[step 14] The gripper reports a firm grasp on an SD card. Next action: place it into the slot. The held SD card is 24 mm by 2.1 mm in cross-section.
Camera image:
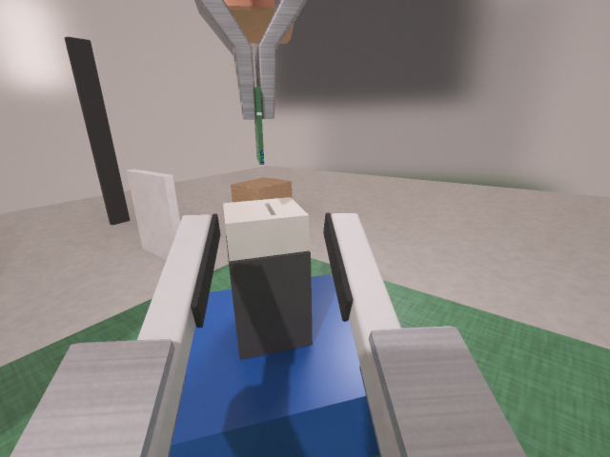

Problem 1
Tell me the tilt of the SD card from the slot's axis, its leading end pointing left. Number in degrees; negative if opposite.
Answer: 0.9
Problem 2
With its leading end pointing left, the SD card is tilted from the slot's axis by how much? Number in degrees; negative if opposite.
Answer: 0.9
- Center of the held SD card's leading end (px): [260, 161]
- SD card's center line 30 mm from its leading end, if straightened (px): [255, 94]
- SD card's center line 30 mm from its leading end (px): [256, 94]
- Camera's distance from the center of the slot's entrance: 16.1 cm
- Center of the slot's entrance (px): [269, 208]
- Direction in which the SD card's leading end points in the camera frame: [0.01, 0.94, 0.33]
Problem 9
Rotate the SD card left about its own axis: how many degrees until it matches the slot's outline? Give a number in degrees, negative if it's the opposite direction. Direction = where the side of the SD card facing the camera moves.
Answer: -3.9
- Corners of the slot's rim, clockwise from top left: [264, 203], [268, 202], [276, 214], [271, 215]
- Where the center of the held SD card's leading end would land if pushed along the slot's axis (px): [263, 210]
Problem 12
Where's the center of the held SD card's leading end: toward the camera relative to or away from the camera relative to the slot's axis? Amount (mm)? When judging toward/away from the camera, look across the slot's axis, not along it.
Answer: Toward, 3 mm
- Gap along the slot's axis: 25 mm
